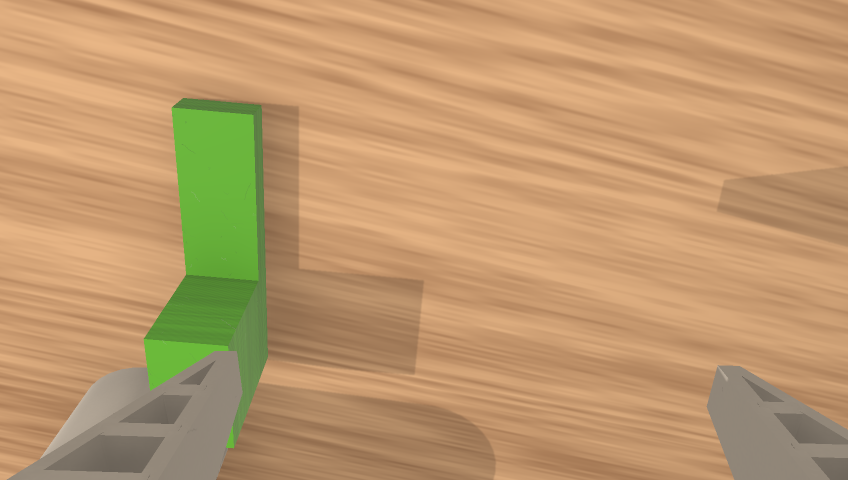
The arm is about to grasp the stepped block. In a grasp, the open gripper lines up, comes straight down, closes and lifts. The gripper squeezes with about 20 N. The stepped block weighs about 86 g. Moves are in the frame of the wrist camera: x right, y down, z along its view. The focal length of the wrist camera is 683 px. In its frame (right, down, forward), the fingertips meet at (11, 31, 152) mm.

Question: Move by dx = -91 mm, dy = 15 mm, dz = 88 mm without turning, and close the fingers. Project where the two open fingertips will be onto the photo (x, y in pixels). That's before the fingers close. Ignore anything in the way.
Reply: (48, 367) and (346, 376)

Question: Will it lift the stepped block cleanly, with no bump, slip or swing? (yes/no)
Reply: yes
